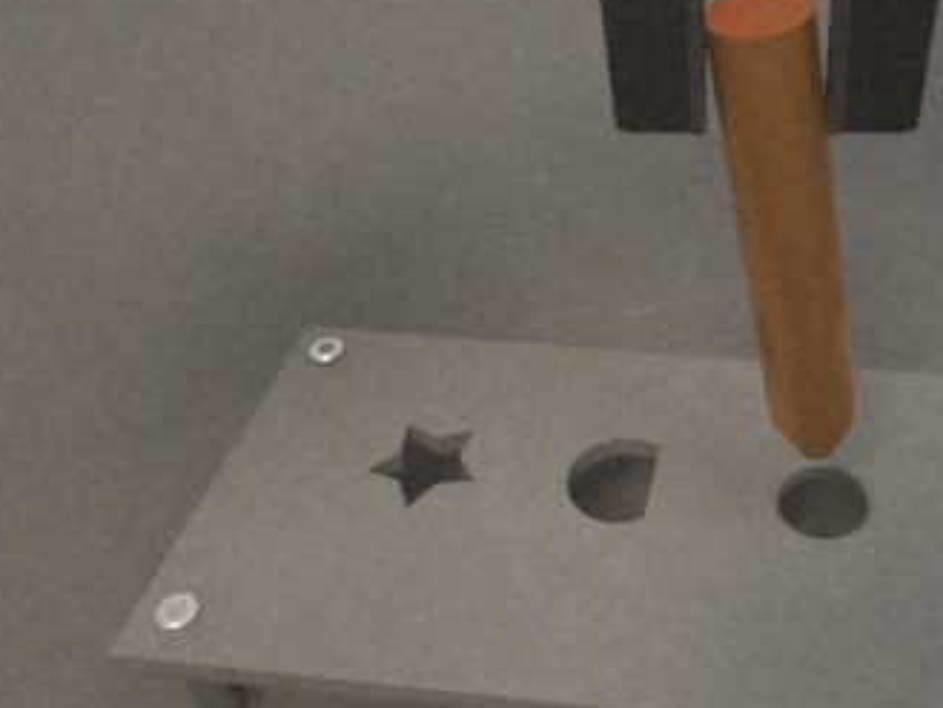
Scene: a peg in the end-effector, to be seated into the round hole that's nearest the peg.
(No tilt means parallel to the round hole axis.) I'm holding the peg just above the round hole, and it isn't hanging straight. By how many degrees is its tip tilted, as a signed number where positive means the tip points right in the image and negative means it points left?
7°

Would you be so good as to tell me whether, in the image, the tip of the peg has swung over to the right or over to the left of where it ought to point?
It has swung 7° over to the right.

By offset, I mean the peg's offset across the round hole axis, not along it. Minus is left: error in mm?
-1.0 mm

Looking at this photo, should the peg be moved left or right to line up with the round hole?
It should be moved right.

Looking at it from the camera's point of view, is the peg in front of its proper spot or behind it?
front

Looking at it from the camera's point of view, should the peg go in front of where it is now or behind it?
behind

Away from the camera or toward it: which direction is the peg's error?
Toward the camera.
